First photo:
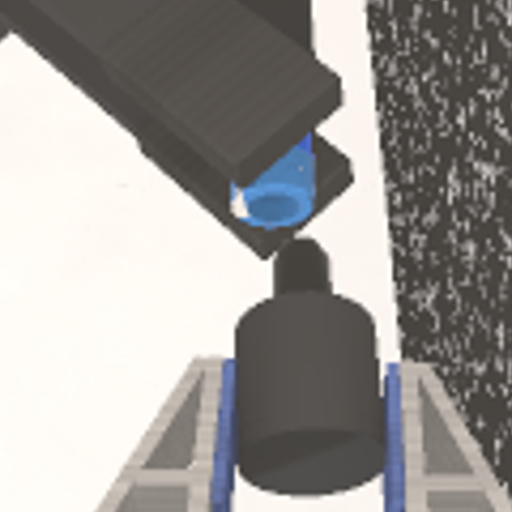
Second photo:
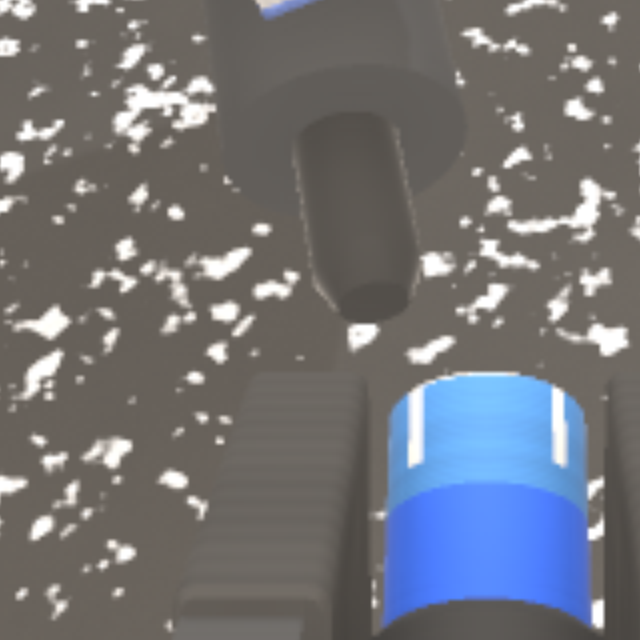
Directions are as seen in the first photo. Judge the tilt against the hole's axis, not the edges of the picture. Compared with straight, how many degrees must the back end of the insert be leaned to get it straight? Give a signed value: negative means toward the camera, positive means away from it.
+11°
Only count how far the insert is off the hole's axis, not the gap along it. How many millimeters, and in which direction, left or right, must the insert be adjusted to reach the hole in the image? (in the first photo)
3.7 mm, left
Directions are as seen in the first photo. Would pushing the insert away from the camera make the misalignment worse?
No
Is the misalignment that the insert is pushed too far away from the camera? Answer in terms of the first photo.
No
